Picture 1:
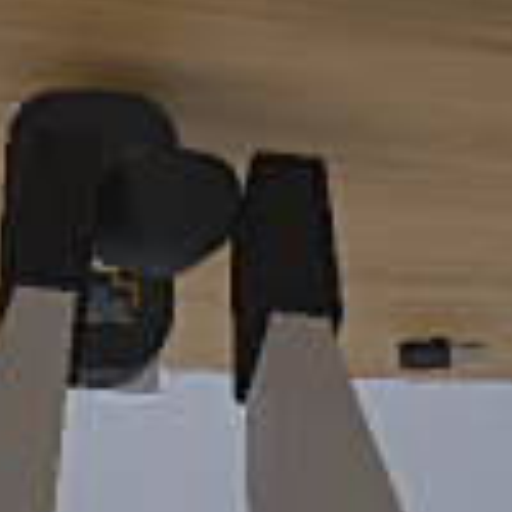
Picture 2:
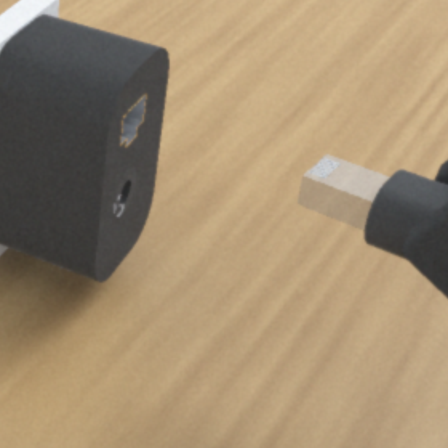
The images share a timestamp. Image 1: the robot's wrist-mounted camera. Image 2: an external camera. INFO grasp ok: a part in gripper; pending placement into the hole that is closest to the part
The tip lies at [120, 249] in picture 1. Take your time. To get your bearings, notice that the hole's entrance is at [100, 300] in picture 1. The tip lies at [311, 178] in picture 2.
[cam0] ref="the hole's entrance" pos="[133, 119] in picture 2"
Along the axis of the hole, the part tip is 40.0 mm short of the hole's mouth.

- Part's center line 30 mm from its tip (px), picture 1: [169, 203]
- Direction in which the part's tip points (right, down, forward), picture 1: [-0.20, 0.31, 0.93]
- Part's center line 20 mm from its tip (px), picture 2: [407, 214]
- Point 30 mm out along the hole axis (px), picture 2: [265, 160]
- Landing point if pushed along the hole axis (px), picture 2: [131, 121]
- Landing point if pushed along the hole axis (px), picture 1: [104, 298]

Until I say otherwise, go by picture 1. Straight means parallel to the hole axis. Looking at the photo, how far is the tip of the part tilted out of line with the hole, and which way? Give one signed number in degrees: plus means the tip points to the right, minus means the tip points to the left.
-8°

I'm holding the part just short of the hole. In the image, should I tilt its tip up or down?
Down

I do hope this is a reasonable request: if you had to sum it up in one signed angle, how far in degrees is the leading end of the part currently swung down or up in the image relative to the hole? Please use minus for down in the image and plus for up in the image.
+2°

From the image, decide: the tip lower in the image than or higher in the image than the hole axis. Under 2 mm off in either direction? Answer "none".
none

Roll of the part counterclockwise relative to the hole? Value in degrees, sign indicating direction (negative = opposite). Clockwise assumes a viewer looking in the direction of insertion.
-3
